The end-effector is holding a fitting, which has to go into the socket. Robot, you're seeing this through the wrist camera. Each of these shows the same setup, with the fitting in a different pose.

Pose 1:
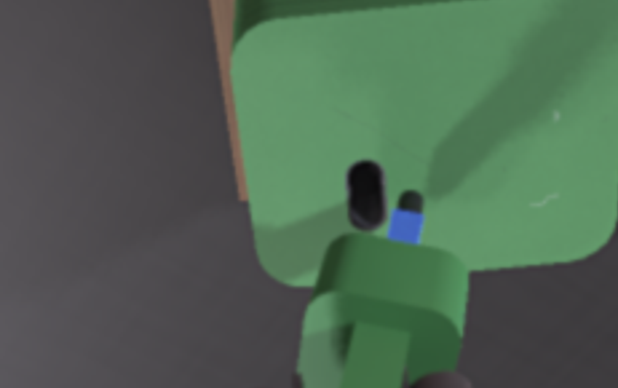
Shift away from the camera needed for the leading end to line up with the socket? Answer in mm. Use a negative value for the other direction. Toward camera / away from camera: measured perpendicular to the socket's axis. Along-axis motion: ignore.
-2.2
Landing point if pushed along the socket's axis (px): (405, 203)

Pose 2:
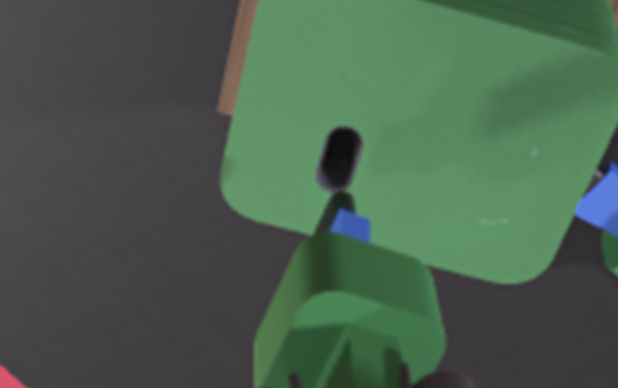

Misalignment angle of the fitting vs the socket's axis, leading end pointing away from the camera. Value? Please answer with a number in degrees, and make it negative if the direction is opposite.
5

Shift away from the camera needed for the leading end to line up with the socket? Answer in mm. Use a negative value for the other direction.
-1.6
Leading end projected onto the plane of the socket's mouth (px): (340, 170)

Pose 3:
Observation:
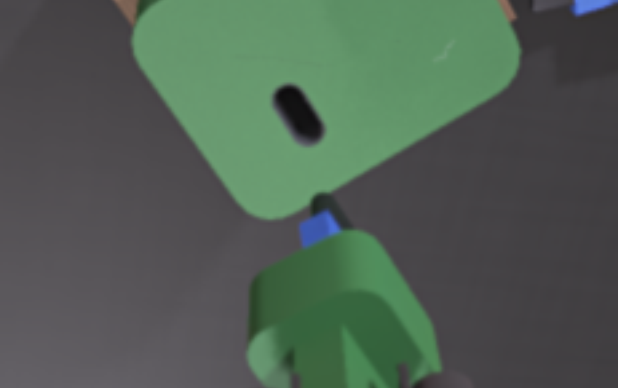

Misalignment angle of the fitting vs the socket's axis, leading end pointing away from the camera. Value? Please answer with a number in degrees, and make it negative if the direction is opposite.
-4

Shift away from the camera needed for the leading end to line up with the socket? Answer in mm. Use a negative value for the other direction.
-3.5
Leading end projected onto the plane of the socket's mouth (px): (312, 135)

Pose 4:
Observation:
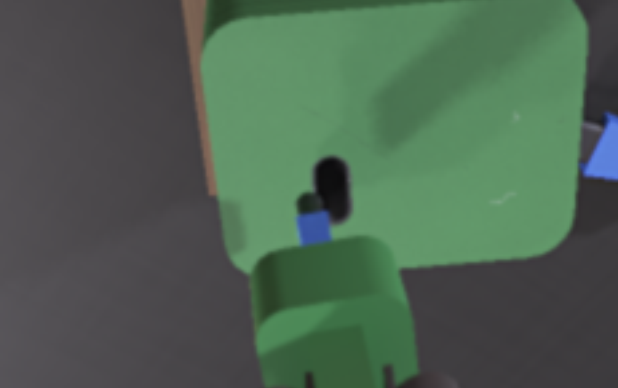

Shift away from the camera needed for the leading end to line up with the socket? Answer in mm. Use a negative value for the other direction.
0.3
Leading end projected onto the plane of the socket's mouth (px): (308, 191)
